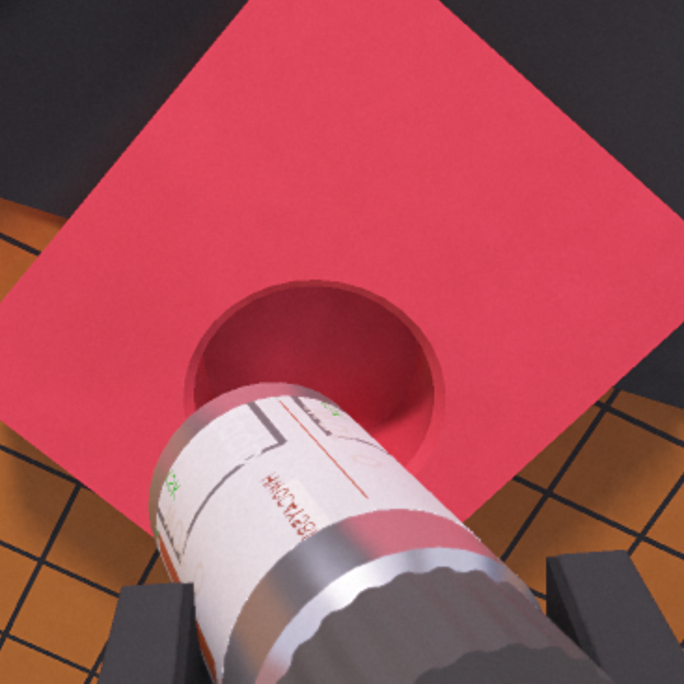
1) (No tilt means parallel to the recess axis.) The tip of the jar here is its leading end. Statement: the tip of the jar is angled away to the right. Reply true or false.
false

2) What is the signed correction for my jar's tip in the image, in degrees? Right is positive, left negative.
20°

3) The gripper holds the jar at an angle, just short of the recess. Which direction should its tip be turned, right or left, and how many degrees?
Right, 20 degrees

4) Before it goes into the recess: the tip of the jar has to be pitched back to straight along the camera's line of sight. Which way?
Toward the lens

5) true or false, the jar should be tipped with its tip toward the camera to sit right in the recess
true

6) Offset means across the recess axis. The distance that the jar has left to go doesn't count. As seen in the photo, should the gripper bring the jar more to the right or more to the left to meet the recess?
It should bring it more to the right.

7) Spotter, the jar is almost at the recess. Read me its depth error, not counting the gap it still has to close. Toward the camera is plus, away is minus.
+2.3 mm

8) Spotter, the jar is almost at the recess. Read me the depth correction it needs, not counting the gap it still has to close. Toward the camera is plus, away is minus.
-2.3 mm

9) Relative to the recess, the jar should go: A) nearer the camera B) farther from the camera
B
